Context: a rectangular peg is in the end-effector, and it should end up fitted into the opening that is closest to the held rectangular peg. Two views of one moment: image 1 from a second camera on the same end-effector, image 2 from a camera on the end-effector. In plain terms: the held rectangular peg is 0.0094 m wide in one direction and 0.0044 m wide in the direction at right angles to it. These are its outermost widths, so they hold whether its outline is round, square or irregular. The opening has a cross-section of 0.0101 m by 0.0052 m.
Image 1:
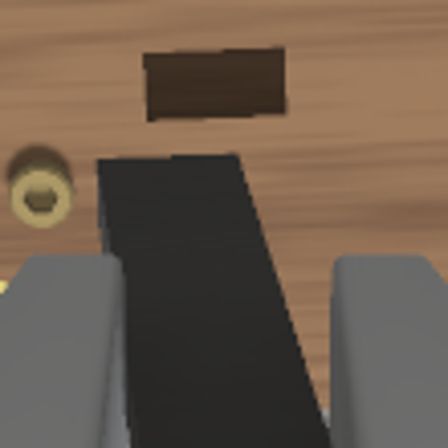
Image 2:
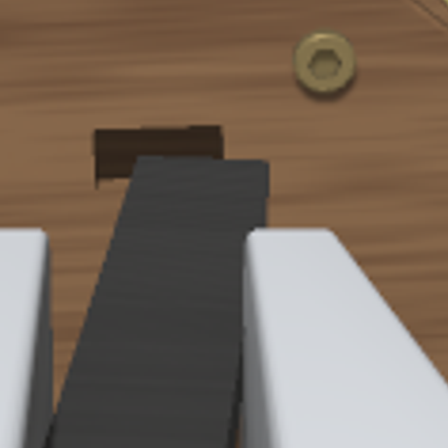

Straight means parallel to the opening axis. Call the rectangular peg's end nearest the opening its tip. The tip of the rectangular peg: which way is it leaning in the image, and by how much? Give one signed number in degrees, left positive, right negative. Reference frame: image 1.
6°
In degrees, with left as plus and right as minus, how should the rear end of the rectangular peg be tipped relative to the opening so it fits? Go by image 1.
+6°
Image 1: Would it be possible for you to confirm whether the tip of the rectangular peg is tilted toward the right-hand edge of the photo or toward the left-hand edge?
It is tilted toward the left-hand edge.
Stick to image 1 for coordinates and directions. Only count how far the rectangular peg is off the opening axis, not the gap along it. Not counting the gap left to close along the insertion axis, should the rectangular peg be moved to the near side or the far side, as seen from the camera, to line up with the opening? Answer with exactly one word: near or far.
near
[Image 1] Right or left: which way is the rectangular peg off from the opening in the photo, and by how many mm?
Left, 2.9 mm
